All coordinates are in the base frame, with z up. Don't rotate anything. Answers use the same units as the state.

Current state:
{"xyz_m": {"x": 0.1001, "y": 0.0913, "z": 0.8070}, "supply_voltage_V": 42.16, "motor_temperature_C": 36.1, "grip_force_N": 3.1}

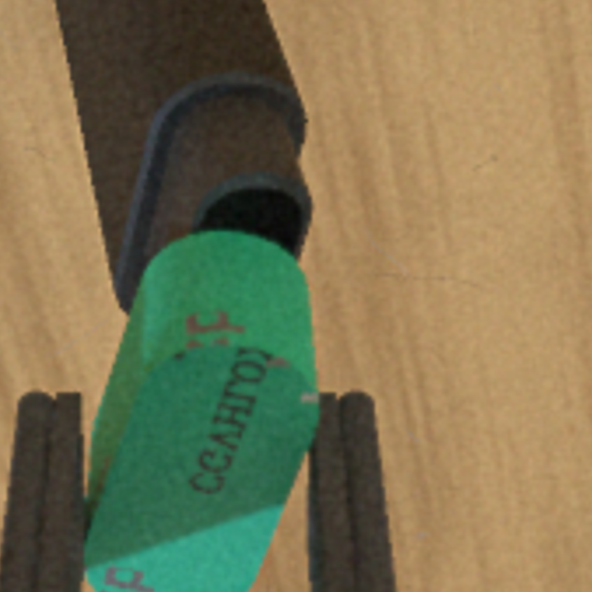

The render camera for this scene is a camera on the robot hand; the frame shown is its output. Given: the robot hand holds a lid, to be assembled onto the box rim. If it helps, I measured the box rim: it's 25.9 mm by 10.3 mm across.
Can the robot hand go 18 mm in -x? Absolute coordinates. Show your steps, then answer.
Now at {"x": 0.1001, "y": 0.0913, "z": 0.8070}
Move by {"x": -0.0180, "y": 0.0000, "z": 0.0000}
x: 0.1001 - 0.0180 = 0.0821
y: 0.0913 + 0.0000 = 0.0913
z: 0.8070 + 0.0000 = 0.8070
Answer: {"x": 0.0821, "y": 0.0913, "z": 0.8070}
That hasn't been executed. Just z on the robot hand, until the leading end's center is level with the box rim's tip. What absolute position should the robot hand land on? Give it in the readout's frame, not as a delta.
{"x": 0.1001, "y": 0.0913, "z": 0.8054}
